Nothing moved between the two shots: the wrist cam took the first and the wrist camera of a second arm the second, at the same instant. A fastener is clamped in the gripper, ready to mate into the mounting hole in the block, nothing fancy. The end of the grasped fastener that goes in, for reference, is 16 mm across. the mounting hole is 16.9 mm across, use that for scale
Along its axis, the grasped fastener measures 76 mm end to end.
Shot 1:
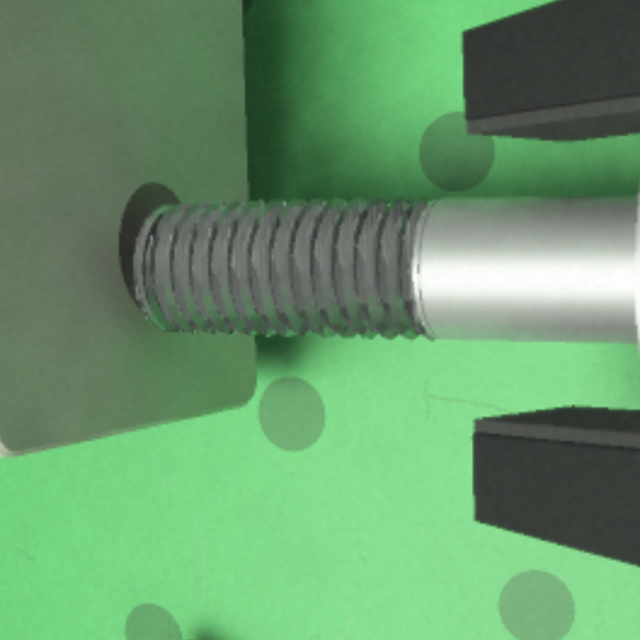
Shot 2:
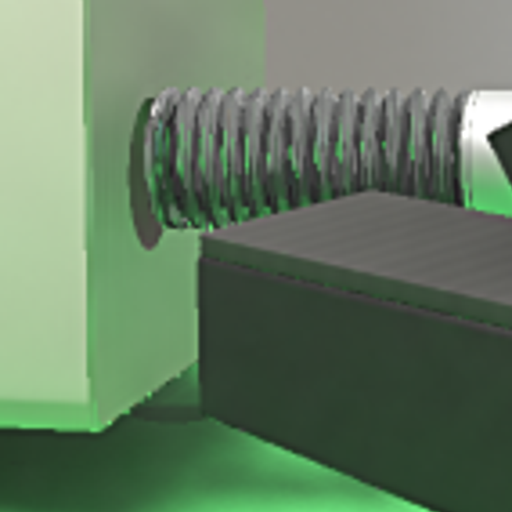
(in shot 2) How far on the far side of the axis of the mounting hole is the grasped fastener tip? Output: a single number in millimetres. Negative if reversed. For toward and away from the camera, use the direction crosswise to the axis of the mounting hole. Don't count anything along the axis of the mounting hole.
-2.5
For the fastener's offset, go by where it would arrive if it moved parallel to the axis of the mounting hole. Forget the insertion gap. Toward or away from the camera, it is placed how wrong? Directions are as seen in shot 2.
Too much toward the camera
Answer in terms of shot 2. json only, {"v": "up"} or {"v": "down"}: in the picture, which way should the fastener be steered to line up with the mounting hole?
{"v": "down"}
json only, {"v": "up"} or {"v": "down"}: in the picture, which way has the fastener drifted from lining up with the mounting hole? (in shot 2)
{"v": "up"}
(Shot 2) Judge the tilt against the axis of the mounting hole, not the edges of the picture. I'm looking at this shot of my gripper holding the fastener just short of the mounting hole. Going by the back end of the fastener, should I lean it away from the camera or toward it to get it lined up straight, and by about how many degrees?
Away from the camera, 3°
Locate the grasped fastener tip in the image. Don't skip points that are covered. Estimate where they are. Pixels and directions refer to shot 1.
[166, 268]
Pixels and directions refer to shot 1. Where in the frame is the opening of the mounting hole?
[157, 250]
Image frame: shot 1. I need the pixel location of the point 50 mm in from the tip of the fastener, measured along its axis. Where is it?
[570, 269]
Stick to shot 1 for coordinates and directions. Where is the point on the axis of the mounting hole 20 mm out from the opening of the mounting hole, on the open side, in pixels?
[301, 240]
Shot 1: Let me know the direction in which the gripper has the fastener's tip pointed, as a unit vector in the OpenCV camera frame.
[-0.94, -0.01, 0.35]
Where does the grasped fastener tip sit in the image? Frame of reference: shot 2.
[165, 157]
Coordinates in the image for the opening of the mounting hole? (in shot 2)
[150, 173]
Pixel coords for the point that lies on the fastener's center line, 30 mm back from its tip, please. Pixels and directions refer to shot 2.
[429, 163]
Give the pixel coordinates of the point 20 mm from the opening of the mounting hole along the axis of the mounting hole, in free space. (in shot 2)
[323, 176]
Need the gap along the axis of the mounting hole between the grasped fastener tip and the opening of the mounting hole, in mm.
2.5 mm
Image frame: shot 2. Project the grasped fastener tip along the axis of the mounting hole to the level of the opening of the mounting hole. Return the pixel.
[144, 157]
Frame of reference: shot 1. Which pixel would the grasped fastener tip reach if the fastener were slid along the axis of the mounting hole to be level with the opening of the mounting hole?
[149, 269]
